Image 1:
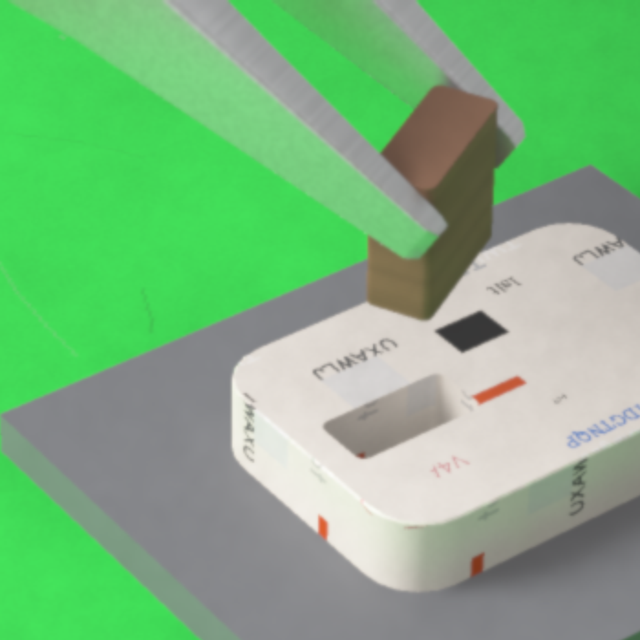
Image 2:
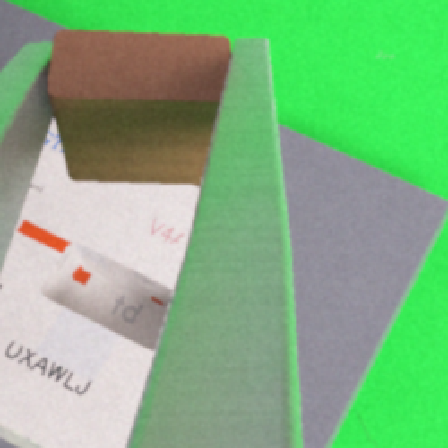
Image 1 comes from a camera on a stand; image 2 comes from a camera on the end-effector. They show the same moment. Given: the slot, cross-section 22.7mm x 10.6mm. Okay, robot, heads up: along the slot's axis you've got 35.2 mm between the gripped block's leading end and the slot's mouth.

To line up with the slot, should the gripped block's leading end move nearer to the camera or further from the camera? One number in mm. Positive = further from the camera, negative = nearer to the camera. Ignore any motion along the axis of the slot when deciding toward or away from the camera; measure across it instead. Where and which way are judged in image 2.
-3.8

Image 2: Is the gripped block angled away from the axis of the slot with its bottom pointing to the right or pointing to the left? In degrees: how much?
3° left

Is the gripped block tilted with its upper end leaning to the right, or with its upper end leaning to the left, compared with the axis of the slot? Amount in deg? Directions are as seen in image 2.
3° right

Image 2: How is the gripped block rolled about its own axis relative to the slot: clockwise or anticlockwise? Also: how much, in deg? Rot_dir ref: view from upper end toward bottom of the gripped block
27° anticlockwise

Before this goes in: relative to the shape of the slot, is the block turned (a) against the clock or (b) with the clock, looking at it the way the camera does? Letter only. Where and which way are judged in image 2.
a

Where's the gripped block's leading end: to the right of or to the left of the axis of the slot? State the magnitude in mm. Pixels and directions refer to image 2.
11.4 mm right

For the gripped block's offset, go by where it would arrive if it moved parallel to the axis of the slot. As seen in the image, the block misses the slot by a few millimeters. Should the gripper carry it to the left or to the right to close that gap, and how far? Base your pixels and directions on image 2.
To the left, 11.4 mm

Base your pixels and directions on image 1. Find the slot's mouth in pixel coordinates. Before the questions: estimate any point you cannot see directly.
(400, 415)

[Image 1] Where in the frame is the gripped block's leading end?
(429, 267)

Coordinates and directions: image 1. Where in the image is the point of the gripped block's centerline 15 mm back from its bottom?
(432, 181)

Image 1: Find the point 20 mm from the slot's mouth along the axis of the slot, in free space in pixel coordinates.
(405, 306)

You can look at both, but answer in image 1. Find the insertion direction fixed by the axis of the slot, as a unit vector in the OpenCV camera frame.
[0.00, 0.77, 0.64]

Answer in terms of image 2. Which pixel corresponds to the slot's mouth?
(114, 295)

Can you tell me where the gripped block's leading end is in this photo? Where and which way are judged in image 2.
(150, 152)

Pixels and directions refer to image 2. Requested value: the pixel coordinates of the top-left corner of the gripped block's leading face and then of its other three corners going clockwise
(73, 119), (230, 124), (228, 186), (67, 181)

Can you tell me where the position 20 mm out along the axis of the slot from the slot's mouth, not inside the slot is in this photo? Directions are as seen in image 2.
(94, 245)

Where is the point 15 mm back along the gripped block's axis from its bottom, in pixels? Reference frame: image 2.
(144, 96)

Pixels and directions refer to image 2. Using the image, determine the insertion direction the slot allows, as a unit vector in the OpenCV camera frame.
[-0.01, 0.48, 0.88]

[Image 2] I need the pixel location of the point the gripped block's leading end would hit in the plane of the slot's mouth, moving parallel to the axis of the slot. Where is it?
(175, 253)

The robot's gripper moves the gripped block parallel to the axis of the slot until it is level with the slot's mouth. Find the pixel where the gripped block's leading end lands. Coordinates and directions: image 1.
(419, 465)

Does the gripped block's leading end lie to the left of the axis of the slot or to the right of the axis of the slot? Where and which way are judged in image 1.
Right
